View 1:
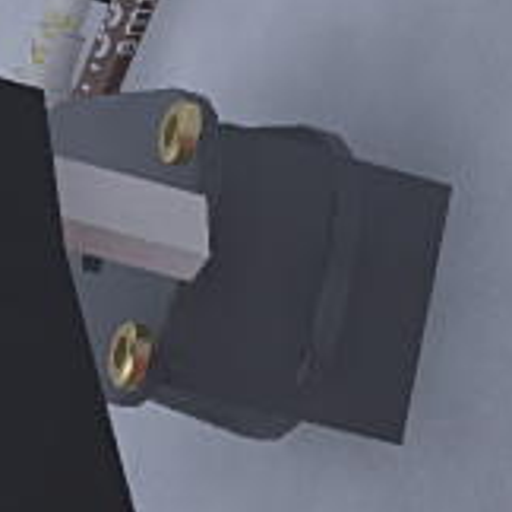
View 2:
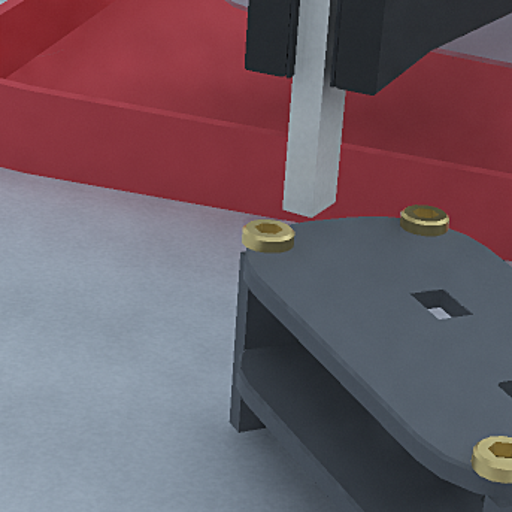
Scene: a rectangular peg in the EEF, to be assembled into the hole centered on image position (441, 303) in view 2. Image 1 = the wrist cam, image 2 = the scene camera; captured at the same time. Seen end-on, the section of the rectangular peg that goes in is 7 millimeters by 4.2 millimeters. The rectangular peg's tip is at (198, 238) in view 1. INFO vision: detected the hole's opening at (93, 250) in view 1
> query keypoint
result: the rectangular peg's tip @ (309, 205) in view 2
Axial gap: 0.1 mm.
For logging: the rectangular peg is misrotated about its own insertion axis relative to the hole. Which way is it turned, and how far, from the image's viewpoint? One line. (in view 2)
clockwise 52.7 degrees
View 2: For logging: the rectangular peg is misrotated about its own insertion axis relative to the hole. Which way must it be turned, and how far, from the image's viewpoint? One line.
counterclockwise 52.7 degrees
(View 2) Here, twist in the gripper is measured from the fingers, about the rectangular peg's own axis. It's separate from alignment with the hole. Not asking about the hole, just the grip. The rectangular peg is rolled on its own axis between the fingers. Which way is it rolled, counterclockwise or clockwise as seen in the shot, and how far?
Clockwise, 10.3°
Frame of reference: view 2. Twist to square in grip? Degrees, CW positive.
-10.3°
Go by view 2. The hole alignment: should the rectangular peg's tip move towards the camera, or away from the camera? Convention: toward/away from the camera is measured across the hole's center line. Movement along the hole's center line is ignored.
Towards
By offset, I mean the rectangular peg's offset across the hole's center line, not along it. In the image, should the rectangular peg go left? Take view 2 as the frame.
No
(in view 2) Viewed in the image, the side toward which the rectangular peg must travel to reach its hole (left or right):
Right
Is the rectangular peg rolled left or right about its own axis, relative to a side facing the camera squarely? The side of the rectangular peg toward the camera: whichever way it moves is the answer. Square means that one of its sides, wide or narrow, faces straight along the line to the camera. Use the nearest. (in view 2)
Left
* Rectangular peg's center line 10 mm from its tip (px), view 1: (101, 212)
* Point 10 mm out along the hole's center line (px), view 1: (10, 228)
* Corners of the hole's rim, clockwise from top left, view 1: (88, 229), (108, 231), (99, 273), (79, 269)
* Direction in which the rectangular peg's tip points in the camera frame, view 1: [0.94, 0.28, 0.18]
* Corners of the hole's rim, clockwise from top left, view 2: (409, 292), (442, 288), (472, 314), (439, 318)
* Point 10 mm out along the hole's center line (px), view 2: (450, 229)
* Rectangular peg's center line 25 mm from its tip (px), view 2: (324, 25)
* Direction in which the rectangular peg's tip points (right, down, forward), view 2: [-0.18, 0.88, 0.45]
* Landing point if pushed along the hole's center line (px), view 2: (309, 206)
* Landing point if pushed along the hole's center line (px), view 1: (199, 239)
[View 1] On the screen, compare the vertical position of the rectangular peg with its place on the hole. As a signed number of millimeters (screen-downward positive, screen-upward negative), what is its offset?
-3.9 mm
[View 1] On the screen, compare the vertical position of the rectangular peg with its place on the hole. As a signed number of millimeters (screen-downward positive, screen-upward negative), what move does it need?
+3.9 mm
